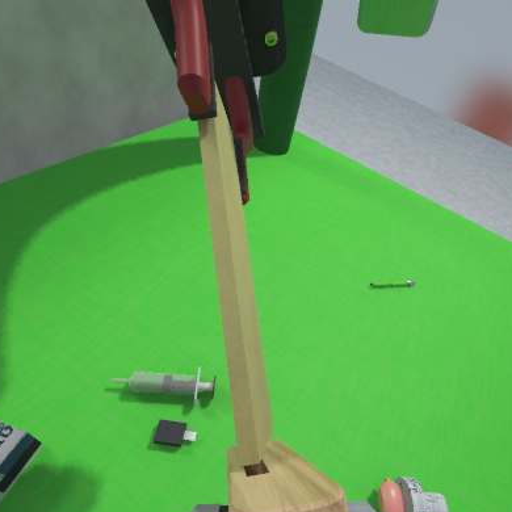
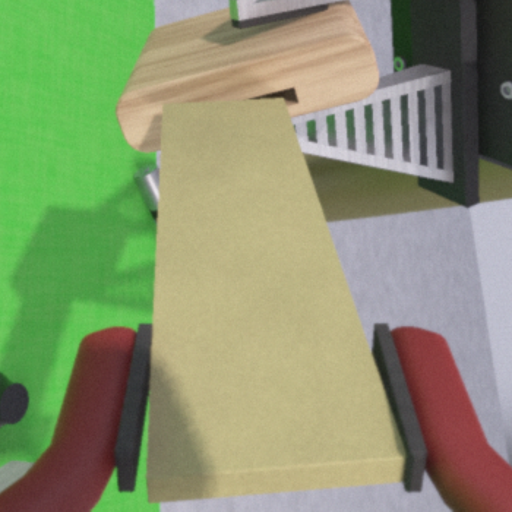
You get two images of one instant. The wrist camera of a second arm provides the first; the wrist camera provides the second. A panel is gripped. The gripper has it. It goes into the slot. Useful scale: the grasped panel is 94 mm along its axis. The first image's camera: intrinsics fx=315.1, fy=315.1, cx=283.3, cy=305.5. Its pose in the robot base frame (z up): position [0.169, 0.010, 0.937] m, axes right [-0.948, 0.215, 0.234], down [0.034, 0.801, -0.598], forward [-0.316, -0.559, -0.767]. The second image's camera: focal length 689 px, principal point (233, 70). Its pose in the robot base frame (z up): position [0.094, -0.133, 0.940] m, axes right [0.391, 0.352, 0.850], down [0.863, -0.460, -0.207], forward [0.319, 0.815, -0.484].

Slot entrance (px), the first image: (252, 460)
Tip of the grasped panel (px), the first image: (259, 444)
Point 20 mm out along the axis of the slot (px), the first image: (244, 370)
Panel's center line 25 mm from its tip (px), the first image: (246, 340)
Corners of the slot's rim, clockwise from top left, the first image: (239, 451), (255, 448), (270, 472), (246, 476)
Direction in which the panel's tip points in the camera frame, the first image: [0.15, 0.98, -0.15]
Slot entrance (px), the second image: (238, 109)
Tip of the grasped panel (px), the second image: (223, 108)
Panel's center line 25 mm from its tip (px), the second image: (231, 161)
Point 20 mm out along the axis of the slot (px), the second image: (236, 149)
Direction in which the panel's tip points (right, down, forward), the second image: [-0.08, -0.38, 0.92]
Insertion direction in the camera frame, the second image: [0.03, -0.36, 0.93]
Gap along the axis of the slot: 2.5 mm
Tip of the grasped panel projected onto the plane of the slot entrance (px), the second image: (224, 104)
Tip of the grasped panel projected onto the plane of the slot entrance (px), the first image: (260, 456)
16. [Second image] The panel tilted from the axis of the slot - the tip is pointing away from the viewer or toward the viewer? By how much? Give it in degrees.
1 degree toward
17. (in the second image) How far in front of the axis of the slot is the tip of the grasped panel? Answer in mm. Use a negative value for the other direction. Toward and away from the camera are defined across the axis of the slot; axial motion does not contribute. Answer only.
1.2
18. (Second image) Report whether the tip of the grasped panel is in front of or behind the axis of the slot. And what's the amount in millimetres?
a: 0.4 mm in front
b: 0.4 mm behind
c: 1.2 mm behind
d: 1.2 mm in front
d
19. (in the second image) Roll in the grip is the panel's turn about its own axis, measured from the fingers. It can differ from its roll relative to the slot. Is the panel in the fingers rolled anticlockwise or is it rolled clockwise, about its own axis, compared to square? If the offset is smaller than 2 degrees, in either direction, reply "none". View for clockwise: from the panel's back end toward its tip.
none
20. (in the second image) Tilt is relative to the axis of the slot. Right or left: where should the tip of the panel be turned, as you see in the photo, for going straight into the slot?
right
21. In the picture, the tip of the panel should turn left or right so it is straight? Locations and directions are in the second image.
right
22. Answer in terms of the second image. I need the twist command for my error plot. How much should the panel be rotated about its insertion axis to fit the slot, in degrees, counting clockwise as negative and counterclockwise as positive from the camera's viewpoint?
15°
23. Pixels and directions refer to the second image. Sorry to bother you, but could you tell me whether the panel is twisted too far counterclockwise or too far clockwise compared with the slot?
Clockwise
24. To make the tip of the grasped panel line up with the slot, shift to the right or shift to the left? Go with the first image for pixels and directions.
Left
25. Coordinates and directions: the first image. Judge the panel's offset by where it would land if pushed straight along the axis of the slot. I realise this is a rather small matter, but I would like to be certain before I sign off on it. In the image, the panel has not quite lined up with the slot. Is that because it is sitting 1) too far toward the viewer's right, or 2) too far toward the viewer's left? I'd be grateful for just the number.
1
